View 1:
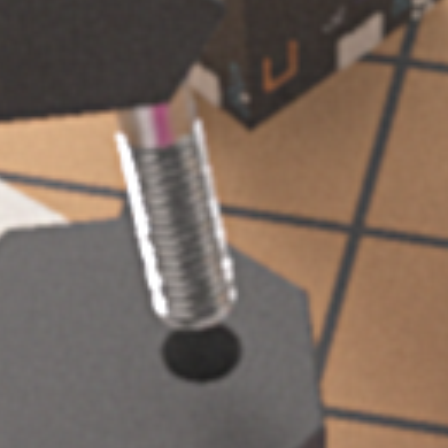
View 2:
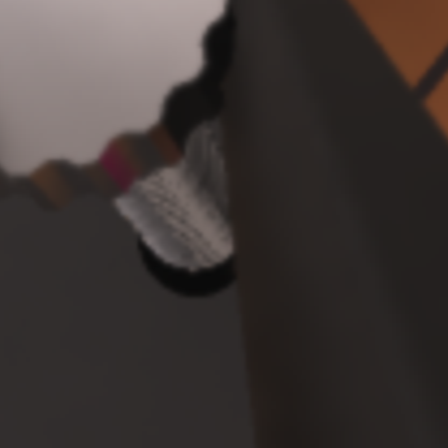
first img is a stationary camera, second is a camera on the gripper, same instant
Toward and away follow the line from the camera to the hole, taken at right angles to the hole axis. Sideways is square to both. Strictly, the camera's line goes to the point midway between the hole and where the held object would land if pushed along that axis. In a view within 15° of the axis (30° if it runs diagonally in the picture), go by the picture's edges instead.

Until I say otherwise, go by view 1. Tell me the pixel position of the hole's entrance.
(201, 351)
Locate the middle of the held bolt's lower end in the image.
(197, 307)
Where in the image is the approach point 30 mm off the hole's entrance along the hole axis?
(192, 222)
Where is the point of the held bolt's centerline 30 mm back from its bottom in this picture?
(162, 143)
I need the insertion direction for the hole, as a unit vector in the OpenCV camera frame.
[0.02, 0.56, 0.83]
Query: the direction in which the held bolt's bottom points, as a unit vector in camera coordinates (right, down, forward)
[0.15, 0.73, 0.67]
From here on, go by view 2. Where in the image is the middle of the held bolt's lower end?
(194, 214)
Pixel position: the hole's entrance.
(193, 239)
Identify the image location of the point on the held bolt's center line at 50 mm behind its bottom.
(84, 52)
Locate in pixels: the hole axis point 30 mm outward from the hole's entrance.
(219, 158)
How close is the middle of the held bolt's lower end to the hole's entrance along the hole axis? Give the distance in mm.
9.8 mm
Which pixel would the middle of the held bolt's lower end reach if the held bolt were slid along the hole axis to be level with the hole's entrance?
(187, 237)
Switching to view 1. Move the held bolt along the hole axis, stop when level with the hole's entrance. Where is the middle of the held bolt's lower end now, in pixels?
(200, 348)
